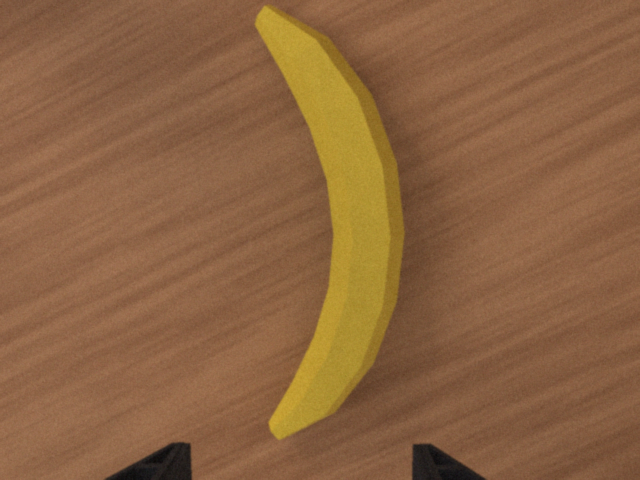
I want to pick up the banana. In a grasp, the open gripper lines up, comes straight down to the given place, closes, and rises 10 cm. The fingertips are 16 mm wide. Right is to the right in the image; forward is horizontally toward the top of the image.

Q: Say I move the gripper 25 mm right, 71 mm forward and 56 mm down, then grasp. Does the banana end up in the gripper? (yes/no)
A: yes

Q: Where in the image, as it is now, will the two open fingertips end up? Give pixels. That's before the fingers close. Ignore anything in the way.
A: (283, 231) and (453, 230)
